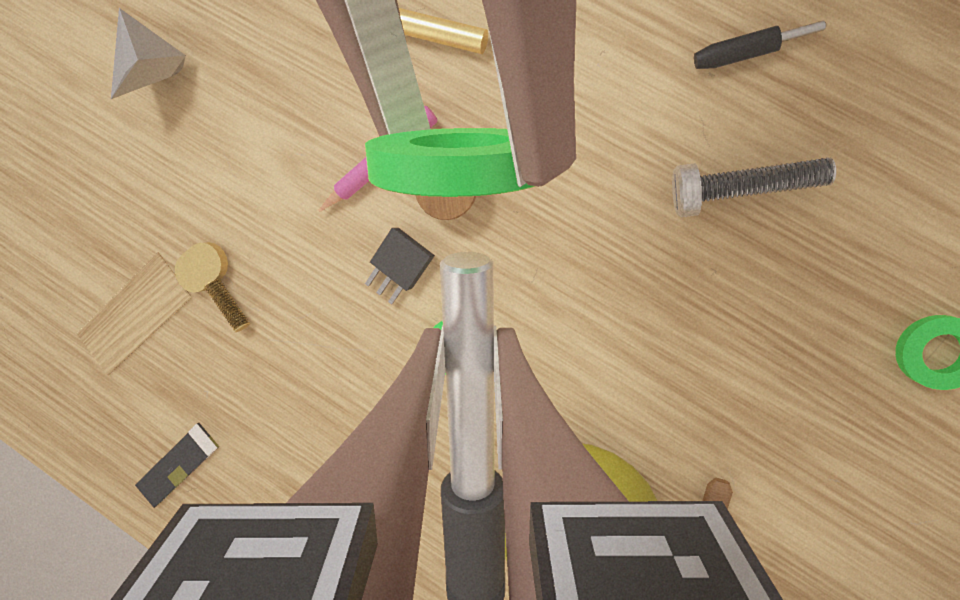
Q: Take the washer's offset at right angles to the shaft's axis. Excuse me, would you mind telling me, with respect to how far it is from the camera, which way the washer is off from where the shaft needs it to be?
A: Too near the camera

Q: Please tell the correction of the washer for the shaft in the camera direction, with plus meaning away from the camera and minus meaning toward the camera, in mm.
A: +2 mm

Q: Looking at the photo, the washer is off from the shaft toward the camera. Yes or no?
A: Yes
